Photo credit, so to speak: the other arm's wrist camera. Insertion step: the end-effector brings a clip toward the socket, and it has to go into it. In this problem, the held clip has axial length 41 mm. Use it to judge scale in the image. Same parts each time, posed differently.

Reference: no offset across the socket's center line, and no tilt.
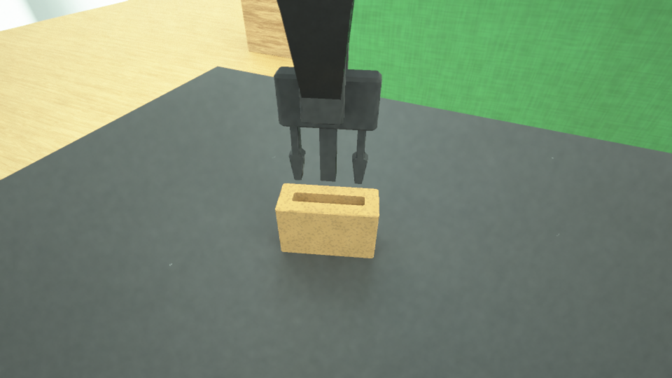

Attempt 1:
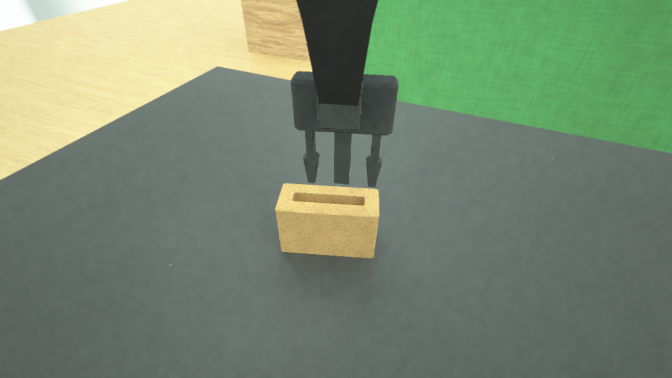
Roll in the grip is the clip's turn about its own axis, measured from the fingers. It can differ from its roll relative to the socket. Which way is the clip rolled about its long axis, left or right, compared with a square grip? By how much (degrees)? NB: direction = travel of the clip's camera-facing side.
0°

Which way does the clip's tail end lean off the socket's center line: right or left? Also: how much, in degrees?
0°

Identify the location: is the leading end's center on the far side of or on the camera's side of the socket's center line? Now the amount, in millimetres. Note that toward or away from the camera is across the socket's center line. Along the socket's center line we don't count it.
0.1 mm to the camera's side

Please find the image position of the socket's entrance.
(328,198)

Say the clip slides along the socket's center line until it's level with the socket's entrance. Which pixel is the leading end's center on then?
(341,199)

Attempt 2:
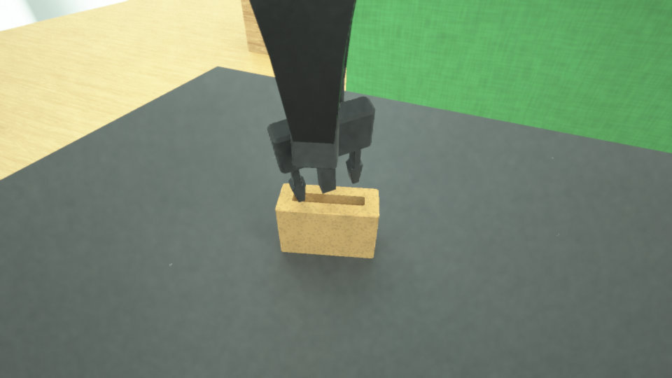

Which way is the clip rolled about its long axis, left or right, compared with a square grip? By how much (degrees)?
26° right

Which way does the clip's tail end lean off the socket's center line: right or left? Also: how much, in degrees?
2° left

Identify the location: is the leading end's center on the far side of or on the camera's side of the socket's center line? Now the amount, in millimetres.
2.4 mm to the far side

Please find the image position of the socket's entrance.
(328,198)

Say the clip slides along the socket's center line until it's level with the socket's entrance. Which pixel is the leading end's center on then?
(327,194)

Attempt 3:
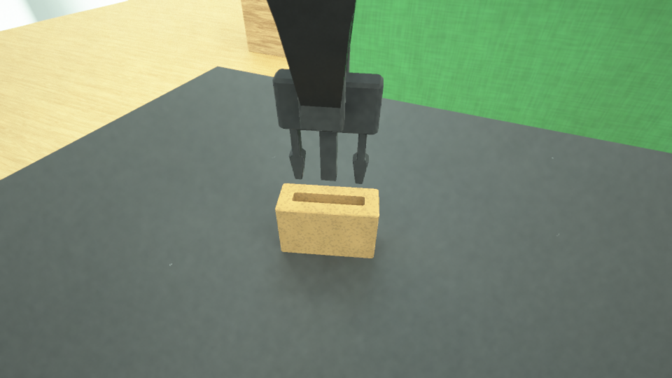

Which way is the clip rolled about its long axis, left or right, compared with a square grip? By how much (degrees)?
0°

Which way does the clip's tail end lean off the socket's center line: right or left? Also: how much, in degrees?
0°

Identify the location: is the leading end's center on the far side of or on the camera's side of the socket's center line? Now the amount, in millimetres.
0.0 mm

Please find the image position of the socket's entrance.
(328,198)

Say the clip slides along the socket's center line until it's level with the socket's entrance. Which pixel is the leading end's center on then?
(329,198)

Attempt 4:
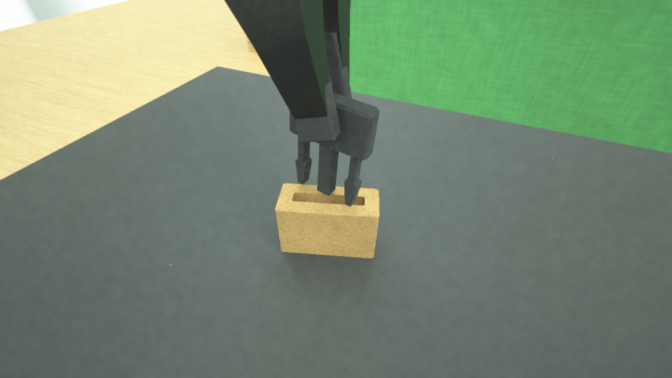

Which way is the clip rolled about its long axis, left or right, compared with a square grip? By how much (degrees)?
14° left

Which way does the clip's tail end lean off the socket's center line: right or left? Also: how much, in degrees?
4° right

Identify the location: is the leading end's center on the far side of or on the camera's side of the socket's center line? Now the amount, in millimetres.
3.8 mm to the far side

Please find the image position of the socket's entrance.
(328,198)

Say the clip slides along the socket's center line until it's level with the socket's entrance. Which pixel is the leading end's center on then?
(326,192)

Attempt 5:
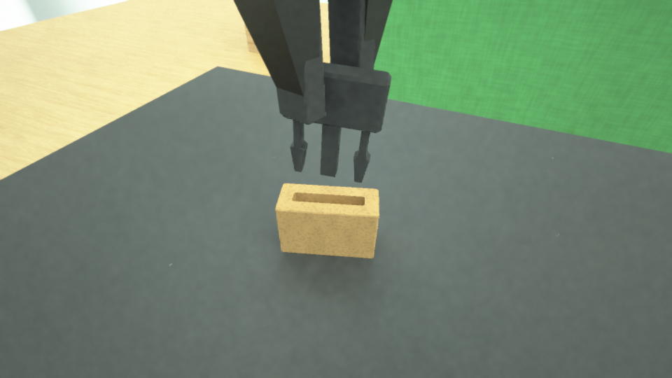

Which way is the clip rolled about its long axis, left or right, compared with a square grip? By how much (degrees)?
32° right

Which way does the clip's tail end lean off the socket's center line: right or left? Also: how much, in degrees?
3° right

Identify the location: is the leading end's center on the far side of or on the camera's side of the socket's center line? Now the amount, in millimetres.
0.0 mm

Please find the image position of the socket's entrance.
(328,198)

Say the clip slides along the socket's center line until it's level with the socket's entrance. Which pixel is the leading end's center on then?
(328,198)

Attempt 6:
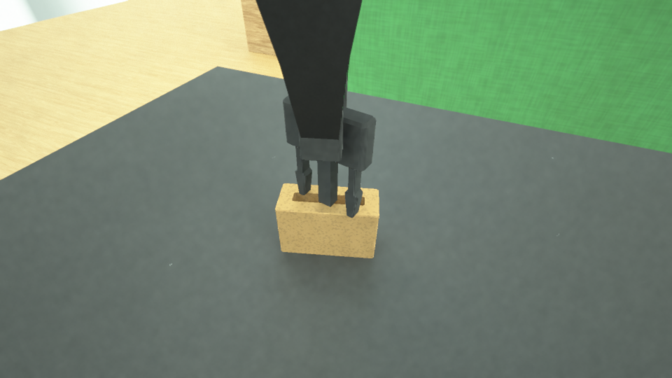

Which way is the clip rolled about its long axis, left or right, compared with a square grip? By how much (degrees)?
29° left

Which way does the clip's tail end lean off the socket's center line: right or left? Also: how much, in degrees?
0°

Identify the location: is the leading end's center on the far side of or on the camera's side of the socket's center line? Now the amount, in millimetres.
2.2 mm to the camera's side

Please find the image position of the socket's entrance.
(328,198)

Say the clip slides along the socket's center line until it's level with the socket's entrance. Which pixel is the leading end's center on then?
(327,202)

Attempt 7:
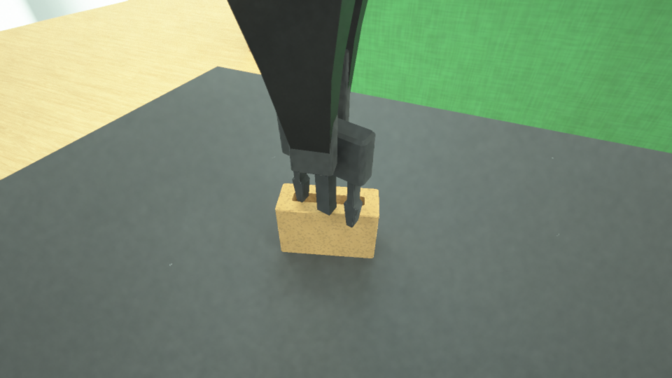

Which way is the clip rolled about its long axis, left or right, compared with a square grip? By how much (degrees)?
21° left

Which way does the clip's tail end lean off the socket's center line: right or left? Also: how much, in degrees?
1° left

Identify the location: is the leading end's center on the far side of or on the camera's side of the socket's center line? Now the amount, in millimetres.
6.9 mm to the camera's side

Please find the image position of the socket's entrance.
(328,198)

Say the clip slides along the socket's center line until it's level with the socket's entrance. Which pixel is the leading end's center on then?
(326,210)
